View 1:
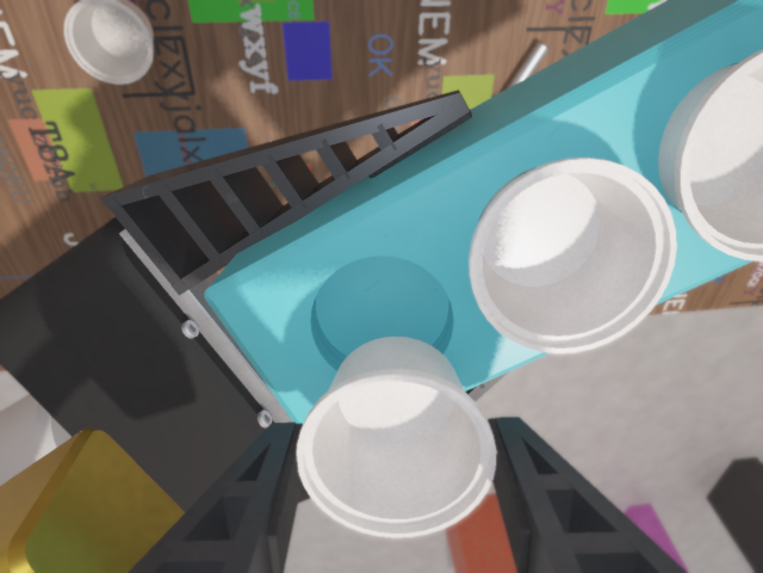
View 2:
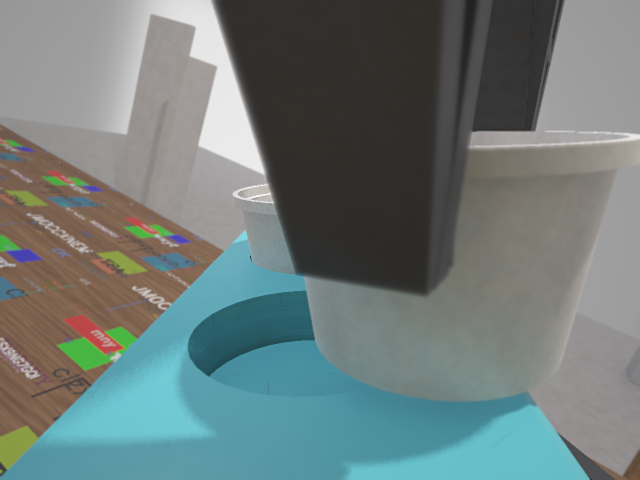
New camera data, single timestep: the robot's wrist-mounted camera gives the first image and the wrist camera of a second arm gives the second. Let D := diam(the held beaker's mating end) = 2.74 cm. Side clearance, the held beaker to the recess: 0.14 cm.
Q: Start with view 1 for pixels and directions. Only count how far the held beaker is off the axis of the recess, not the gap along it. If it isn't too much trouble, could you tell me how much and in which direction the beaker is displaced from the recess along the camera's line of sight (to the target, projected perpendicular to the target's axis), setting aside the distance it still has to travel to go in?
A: 16 mm away from the camera

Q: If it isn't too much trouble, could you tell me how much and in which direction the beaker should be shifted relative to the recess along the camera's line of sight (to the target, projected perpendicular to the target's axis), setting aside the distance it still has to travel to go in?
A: 16 mm toward the camera

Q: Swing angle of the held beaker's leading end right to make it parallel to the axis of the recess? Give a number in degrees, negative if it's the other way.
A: -1

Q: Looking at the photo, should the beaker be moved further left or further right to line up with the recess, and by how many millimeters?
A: Further left, 3 mm
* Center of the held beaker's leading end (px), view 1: (396, 393)
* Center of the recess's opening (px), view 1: (382, 324)
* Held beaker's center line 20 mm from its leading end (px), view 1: (396, 453)
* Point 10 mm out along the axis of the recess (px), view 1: (381, 346)
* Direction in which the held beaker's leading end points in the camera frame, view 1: [0.03, -0.36, 0.93]
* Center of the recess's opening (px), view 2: (306, 330)
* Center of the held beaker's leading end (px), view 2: (430, 331)
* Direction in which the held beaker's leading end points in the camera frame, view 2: [0.03, 0.97, 0.26]
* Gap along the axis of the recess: 2 mm
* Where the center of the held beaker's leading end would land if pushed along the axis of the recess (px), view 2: (429, 348)
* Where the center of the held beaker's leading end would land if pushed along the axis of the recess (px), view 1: (396, 387)
